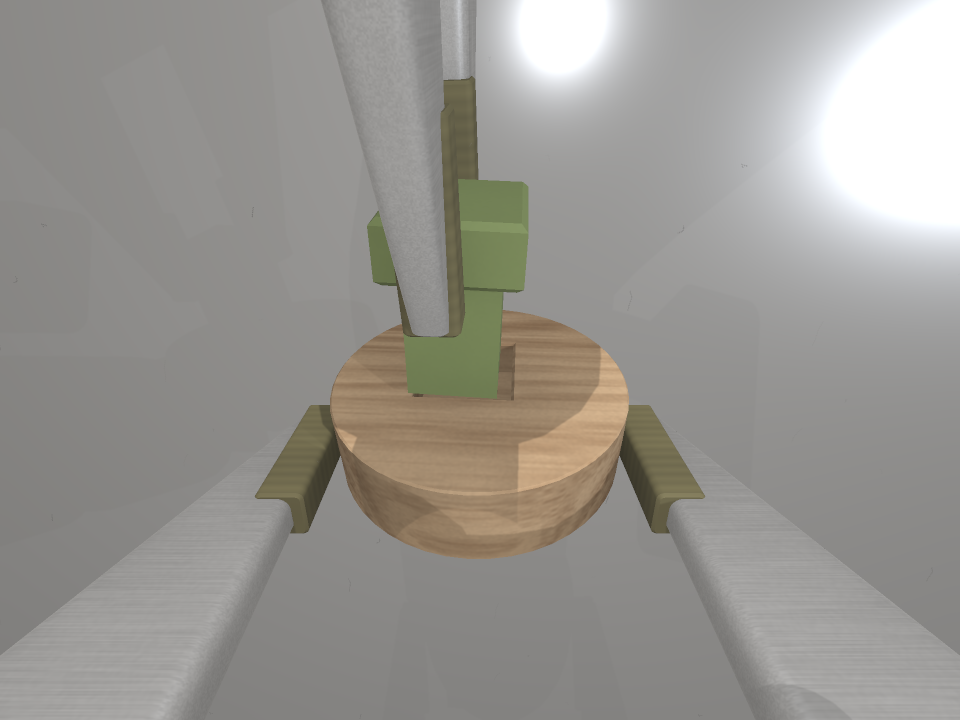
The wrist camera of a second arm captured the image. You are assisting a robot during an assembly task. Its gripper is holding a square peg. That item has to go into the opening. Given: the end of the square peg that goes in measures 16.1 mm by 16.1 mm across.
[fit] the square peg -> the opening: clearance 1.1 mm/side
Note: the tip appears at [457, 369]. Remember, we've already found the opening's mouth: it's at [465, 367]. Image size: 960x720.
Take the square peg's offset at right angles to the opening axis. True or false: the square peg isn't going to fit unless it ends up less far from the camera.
False
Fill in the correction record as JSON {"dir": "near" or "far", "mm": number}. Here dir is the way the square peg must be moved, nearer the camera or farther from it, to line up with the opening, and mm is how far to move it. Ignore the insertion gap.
{"dir": "far", "mm": 2.4}
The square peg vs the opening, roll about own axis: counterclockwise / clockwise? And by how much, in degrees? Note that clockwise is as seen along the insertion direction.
0.0°
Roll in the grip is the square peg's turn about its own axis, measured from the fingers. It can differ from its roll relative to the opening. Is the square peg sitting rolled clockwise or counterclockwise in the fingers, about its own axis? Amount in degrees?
0.0°
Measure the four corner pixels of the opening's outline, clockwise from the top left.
[427, 341], [513, 343], [510, 398], [411, 394]
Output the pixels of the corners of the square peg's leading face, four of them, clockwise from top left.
[422, 344], [500, 349], [496, 398], [407, 392]
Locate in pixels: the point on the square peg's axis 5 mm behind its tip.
[457, 348]
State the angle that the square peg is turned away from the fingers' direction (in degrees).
3.1
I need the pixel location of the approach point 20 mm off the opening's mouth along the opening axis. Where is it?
[462, 275]
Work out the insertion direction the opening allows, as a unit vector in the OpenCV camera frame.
[0.01, 0.82, 0.57]
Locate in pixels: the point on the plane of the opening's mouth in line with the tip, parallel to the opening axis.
[457, 375]
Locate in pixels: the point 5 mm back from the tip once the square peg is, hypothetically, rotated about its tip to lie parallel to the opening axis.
[456, 348]
